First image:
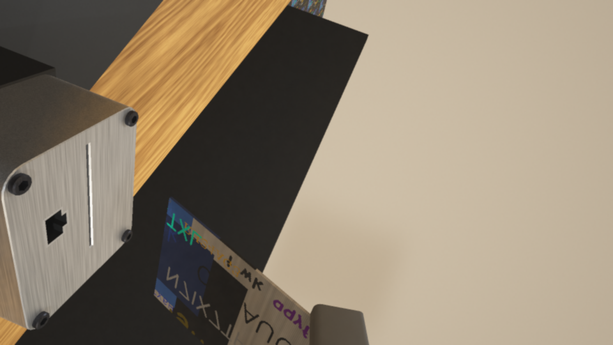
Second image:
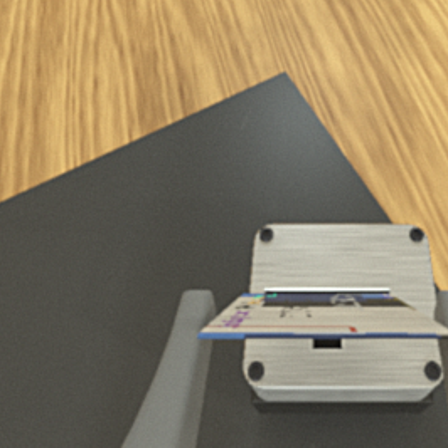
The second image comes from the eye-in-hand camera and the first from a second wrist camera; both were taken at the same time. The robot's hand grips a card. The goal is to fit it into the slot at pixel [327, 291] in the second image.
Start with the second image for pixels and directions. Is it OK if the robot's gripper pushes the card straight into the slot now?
No. Tilt the card's tail end 2.1° left and 20.2° up in the image, pivoting on its tip. Shift the card 3.5 mm right and 12.3 mm up in the image. Then slide it straight in.
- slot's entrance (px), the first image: [89, 200]
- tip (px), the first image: [161, 250]
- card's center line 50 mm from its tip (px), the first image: [260, 341]
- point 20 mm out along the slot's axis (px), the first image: [133, 218]
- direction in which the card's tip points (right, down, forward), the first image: [-0.78, -0.54, 0.33]
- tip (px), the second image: [318, 295]
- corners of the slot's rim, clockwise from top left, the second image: [267, 289], [386, 289], [387, 293], [267, 293]
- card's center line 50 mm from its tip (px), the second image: [322, 313]
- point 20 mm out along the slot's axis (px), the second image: [327, 277]
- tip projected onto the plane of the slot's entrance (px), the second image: [319, 322]
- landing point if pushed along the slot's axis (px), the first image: [66, 210]
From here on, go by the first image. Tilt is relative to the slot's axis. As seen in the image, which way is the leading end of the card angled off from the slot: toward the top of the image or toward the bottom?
top
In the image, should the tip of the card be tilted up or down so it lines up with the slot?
down
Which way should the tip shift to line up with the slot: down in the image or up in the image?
up
